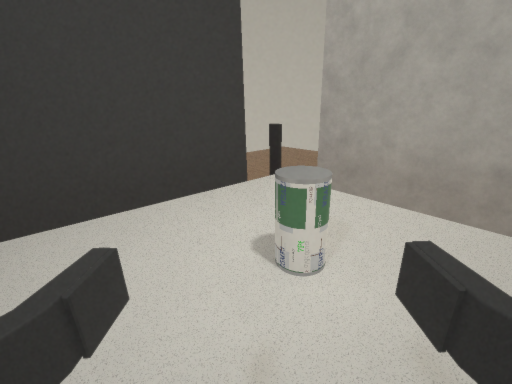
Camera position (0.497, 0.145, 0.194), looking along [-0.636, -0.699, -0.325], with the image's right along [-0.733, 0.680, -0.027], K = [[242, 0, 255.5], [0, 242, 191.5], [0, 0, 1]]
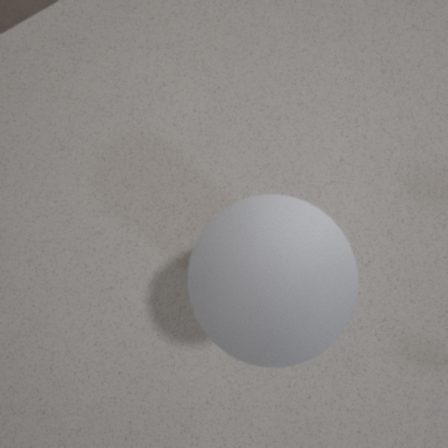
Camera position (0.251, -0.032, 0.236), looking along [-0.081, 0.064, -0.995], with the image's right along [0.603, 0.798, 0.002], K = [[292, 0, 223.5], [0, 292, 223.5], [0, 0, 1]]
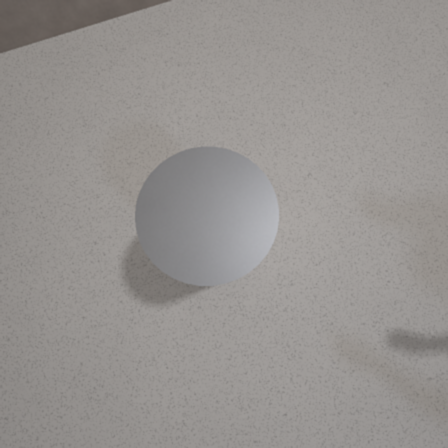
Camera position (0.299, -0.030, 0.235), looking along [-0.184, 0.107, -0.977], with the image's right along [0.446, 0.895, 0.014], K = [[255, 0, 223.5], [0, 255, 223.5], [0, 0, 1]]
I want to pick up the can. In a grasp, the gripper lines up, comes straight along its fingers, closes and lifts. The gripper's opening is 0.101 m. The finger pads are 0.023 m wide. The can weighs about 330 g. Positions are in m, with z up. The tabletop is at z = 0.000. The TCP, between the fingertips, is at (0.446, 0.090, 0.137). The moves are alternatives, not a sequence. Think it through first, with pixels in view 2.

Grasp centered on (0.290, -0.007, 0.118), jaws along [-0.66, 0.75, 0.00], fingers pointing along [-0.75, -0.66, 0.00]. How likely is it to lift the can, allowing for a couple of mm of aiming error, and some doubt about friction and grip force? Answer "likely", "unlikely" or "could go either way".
Open fingertips: (311, 429) and (353, 173)
Their height above the table: 0.118 m
Way in: clear.
The fingers overlap it by 0.007 m from their tips.
They meet a corner or a slope.
That's too steep for friction to hold.
Answer: unlikely

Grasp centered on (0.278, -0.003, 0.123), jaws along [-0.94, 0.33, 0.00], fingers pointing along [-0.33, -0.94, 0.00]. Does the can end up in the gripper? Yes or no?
Open fingertips: (282, 146) and (371, 399)
Their height above the table: 0.123 m
Way in: clear.
The fingers overlap it by 0.013 m from their tips.
They meet a corner or a slope.
That's too steep for friction to hold.
Answer: No
